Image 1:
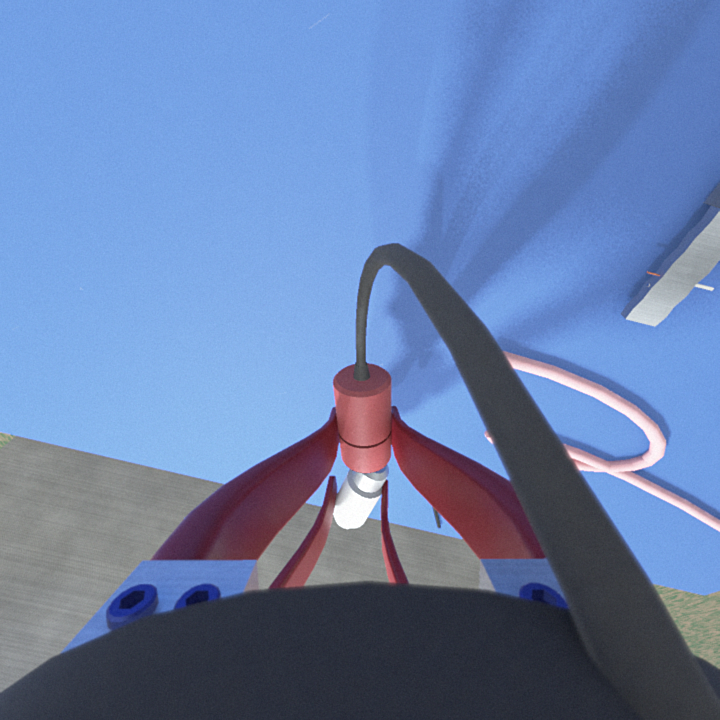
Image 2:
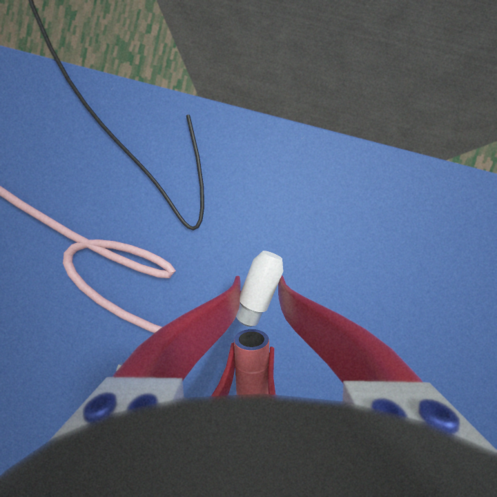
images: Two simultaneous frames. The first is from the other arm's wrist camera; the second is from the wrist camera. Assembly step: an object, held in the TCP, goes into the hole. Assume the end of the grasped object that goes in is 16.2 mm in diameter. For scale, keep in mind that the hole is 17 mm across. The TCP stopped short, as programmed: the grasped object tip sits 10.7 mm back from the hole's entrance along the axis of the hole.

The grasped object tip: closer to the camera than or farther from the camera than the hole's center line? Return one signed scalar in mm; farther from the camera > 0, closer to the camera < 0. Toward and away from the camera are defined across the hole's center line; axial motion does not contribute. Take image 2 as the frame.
3.9
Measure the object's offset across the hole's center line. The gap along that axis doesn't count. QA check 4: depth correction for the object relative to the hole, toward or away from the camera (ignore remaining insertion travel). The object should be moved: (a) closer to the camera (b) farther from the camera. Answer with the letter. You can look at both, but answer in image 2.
a
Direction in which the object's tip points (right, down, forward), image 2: [-0.34, 0.92, 0.21]
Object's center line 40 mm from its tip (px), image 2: [267, 267]
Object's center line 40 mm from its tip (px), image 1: [350, 508]
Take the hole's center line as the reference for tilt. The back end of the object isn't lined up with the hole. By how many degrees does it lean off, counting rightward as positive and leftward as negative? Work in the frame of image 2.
+22°
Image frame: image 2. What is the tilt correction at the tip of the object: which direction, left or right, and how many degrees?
Right, 22°
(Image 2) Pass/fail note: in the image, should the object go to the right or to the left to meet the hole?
To the right
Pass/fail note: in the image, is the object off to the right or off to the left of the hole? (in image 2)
Off to the left
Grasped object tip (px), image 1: [375, 463]
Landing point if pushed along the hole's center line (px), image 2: [246, 335]
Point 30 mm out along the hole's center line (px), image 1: [368, 494]
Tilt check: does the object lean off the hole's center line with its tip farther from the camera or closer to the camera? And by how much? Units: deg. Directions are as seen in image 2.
Farther, 1 degree
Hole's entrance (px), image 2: [251, 338]
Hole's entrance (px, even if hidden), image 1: [366, 453]
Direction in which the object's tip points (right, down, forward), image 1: [0.31, -0.79, -0.53]
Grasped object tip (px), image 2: [245, 321]
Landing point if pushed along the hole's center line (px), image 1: [374, 447]
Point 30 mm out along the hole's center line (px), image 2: [250, 296]
